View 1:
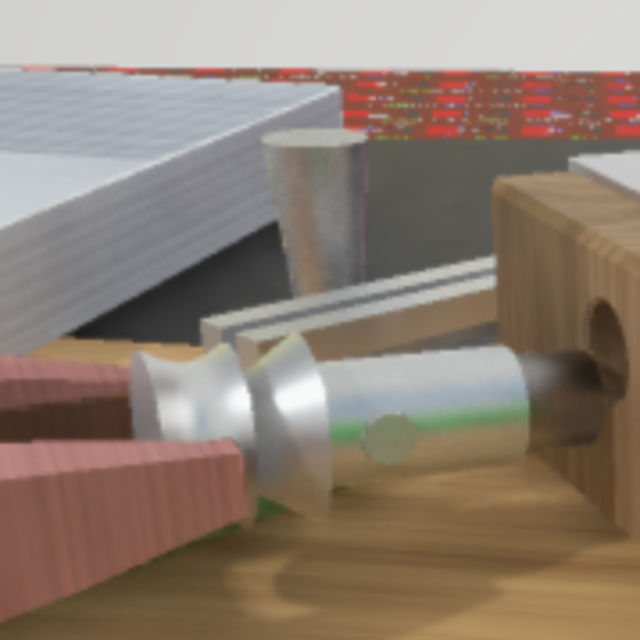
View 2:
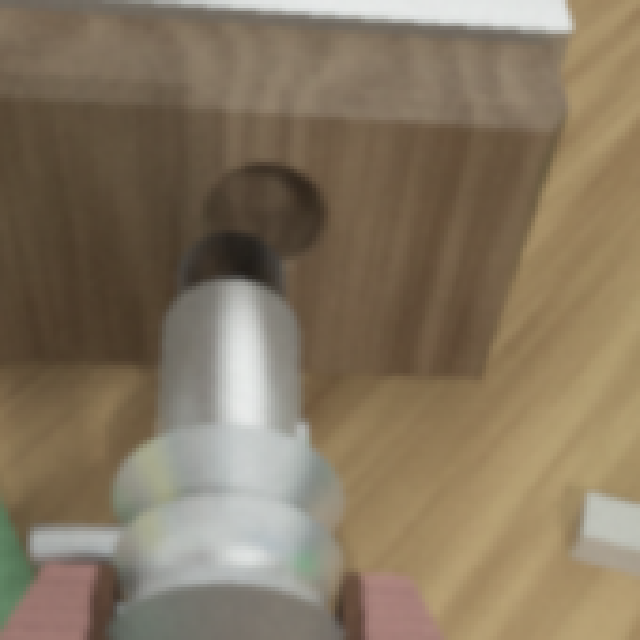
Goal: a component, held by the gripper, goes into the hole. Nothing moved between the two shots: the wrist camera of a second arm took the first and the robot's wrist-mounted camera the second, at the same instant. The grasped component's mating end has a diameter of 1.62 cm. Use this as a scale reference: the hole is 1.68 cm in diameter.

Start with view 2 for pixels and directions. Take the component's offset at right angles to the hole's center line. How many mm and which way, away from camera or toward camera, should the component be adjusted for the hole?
8.5 mm toward the camera.

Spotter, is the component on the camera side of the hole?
No

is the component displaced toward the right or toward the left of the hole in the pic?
toward the left

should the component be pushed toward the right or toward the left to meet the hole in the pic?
toward the right

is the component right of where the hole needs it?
no

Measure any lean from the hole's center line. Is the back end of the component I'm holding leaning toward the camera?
Yes.

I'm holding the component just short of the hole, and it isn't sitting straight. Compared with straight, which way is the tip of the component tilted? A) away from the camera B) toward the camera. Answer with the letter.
A
